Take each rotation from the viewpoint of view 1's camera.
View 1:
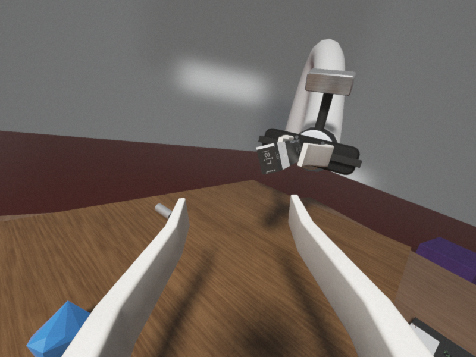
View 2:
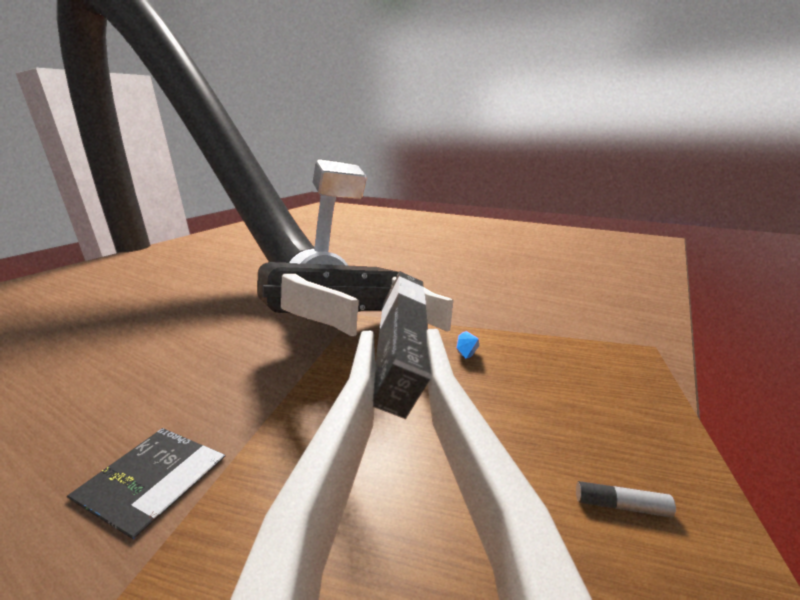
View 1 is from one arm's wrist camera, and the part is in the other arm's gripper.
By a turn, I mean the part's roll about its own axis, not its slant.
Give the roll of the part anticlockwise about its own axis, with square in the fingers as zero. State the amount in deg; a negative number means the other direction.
27
